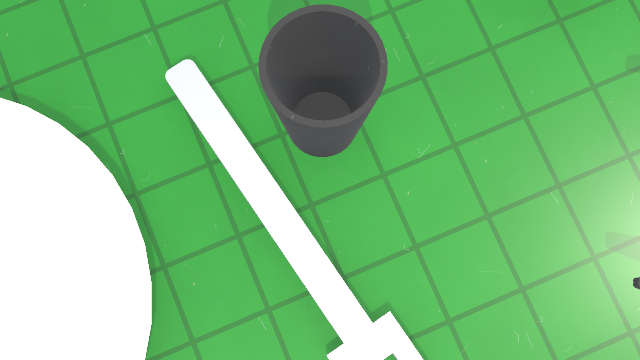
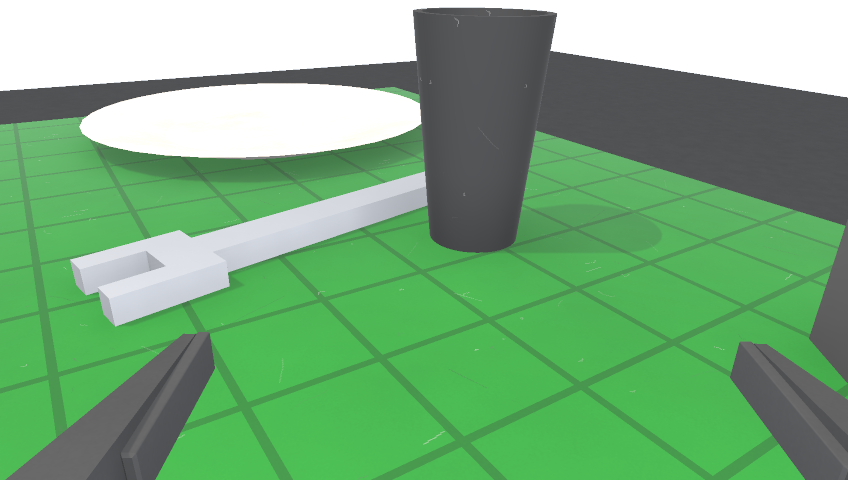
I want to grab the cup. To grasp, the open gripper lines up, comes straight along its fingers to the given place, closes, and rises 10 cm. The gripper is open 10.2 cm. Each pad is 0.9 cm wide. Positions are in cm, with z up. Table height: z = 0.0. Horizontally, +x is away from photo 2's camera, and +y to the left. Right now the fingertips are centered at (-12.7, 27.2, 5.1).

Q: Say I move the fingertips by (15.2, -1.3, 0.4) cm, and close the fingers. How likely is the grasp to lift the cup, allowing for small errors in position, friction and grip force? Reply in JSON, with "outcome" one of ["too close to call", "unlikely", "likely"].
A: {"outcome": "unlikely"}

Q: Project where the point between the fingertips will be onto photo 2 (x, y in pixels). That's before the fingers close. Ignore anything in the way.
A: (477, 138)
